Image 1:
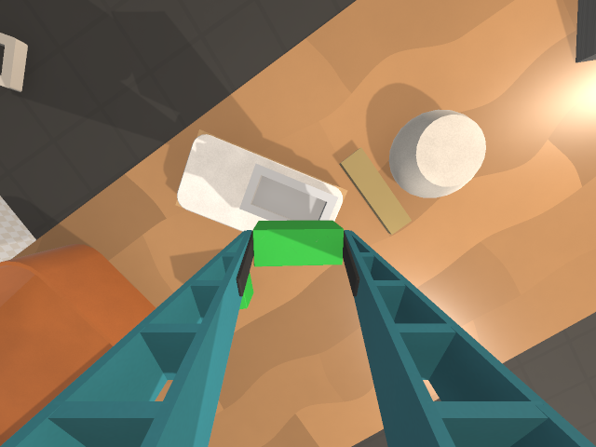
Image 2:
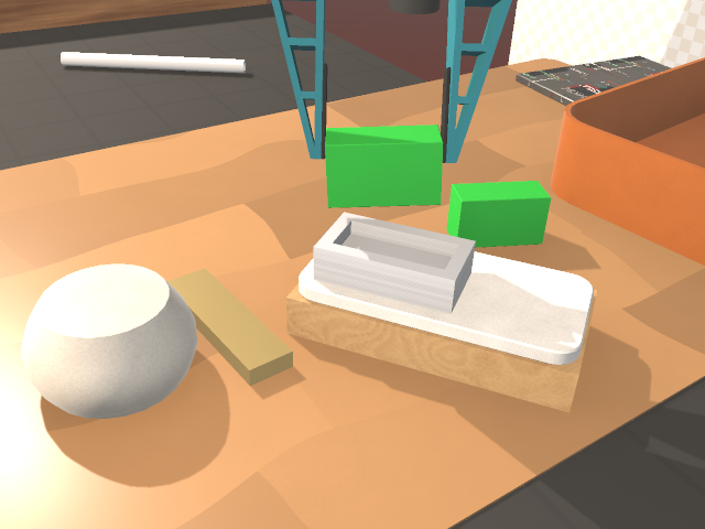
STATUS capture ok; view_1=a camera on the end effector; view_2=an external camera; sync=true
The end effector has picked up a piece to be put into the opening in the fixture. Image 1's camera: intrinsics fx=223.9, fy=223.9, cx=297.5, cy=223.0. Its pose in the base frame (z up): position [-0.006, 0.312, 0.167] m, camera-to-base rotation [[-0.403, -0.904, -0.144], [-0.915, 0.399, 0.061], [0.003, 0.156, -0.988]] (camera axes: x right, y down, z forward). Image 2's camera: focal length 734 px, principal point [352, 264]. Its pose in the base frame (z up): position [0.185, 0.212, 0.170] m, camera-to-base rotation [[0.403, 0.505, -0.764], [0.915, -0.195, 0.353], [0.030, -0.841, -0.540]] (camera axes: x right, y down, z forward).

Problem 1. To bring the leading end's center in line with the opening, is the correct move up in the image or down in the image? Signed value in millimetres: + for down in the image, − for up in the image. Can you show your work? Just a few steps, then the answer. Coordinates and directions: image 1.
Leading end at [295, 235], opening at [288, 203]
Gap along the axis ≈ 9.8 mm
Pushed straight in, it lands at [296, 231]
Its miss has a component of 28.9 px down in the image
Scale that way ≈ 1.68 px/mm
Offset = 28.9 / 1.68 = 17.2 mm
=> -17.2
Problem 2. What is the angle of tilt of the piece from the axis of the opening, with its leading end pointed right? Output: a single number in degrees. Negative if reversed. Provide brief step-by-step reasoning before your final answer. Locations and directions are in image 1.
Leading end at [295, 235]
20 mm back along its center line: [298, 245]
If it were straight, that would be at [295, 244]
The difference has a component of 2.6 px right
At about 2.15 px/mm, that's 2.6 / 2.15 = 1.2 mm
Its tail end leans asin(1.2 / 20) = 3° that way, so its leading end points left
=> -3
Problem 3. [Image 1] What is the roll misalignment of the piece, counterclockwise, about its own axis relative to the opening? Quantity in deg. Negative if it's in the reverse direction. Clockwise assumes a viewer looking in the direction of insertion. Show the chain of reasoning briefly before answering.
Across its leading end, its midline runs from [259, 235] to [331, 234]
Matched to the opening, that would run from [261, 222] to [329, 247]
So it's rolled about 22° counterclockwise
=> 22
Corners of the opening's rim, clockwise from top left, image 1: [260, 175], [327, 202], [315, 229], [250, 204]
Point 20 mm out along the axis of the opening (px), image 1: [287, 205]
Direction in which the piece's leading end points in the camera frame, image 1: [-0.06, -0.18, 0.98]
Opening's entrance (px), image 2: [395, 243]
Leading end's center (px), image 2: [383, 196]
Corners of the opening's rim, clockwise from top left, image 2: [351, 220], [458, 244], [444, 269], [332, 243]
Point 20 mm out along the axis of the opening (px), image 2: [399, 193]
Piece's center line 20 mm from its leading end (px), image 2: [383, 145]
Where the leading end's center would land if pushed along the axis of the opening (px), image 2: [382, 219]
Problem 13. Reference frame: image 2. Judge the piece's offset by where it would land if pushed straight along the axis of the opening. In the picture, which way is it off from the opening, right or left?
left
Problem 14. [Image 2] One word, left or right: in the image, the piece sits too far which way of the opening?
left
